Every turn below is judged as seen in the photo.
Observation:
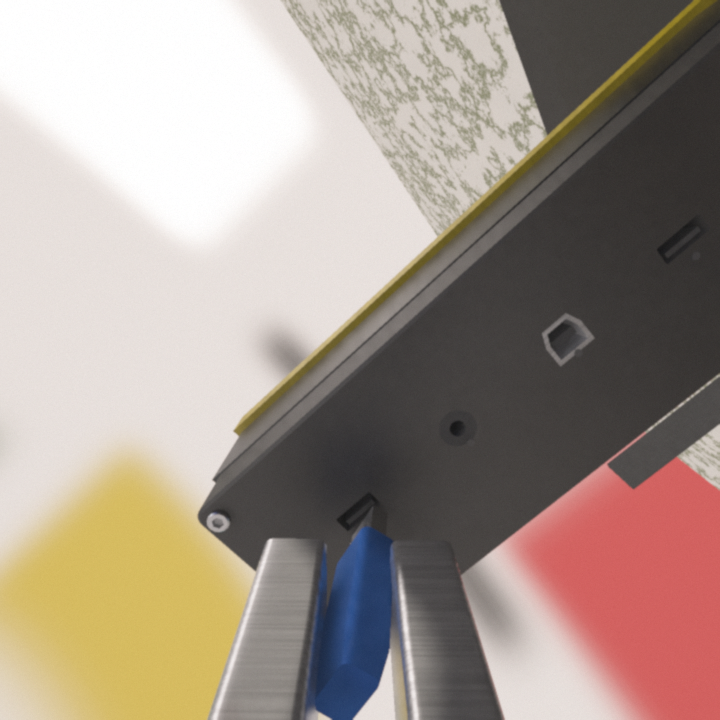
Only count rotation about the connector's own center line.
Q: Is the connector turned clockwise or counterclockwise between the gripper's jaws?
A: Clockwise
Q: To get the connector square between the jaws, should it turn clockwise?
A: No
